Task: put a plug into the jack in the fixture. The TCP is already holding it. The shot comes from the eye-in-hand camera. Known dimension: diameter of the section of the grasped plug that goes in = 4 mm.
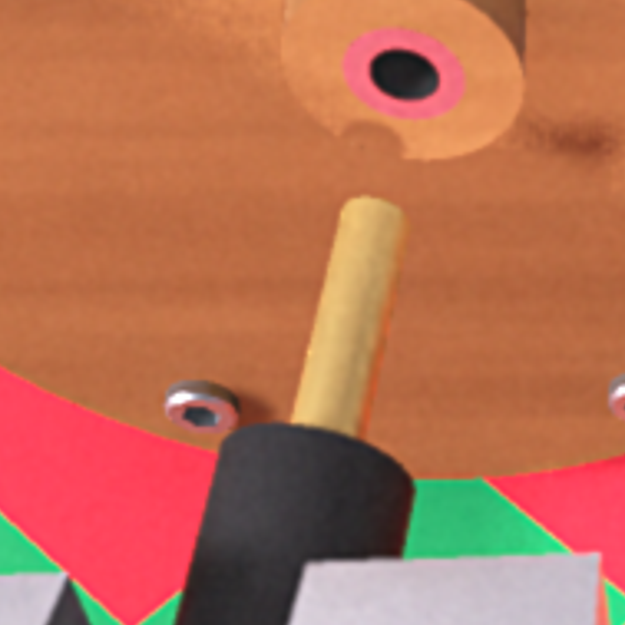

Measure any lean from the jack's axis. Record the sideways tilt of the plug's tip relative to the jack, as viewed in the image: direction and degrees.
Right, 7°
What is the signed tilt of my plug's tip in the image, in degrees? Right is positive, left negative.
7°
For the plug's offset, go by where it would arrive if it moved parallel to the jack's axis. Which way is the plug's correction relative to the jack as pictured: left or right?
Right
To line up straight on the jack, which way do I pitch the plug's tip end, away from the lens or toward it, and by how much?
Away from the lens, 4°
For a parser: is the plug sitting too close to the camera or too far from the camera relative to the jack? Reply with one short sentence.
It is too far from the camera.
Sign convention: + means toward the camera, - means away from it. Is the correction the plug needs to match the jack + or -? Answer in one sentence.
The correction is +.
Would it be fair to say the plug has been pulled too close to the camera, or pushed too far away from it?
pushed
